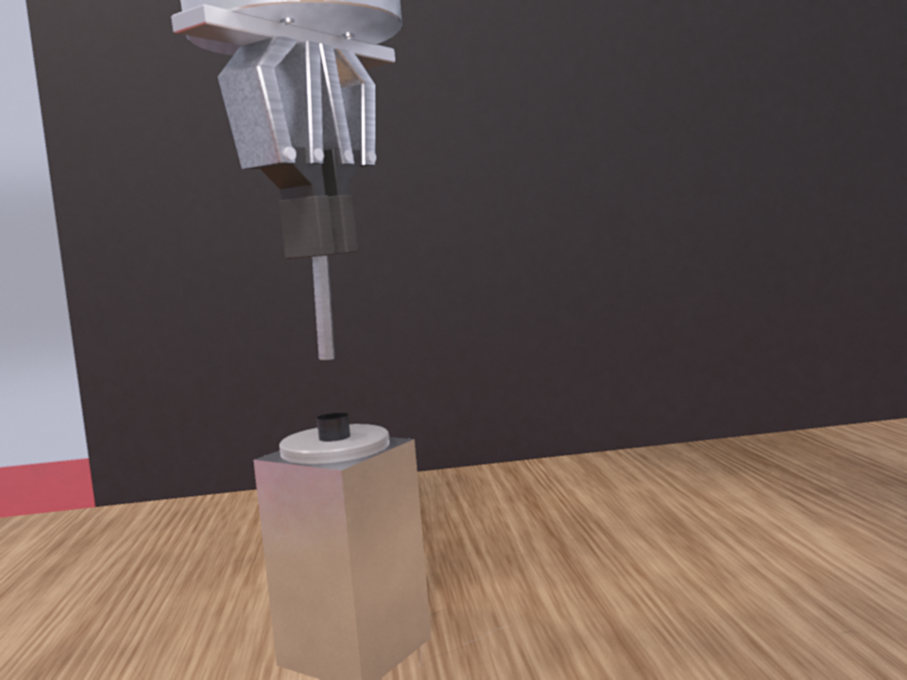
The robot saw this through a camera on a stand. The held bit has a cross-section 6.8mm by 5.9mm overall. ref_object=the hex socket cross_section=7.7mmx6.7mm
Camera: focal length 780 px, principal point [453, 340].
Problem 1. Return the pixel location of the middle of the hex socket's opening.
[332, 416]

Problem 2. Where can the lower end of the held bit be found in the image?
[327, 359]

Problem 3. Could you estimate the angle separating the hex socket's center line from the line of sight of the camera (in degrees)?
78°

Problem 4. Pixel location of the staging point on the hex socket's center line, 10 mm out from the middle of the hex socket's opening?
[330, 392]

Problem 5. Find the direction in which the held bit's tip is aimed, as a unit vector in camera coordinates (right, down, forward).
[0.05, 0.99, 0.10]

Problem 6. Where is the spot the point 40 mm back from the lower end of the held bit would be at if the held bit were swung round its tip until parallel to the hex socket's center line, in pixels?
[317, 261]

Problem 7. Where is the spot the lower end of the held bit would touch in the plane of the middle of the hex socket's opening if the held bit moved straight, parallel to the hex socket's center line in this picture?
[332, 414]

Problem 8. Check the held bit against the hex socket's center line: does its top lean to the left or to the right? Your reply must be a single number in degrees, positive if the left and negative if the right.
-2

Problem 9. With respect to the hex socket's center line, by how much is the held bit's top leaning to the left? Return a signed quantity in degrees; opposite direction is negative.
-2

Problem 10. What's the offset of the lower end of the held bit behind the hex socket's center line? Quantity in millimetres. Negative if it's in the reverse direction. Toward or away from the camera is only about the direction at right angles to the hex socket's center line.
2.5

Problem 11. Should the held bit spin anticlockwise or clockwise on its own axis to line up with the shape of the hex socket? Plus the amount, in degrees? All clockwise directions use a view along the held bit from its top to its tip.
Unclear from this view: probably between 10° clockwise and 19° anticlockwise. A closer look or another angle would help.
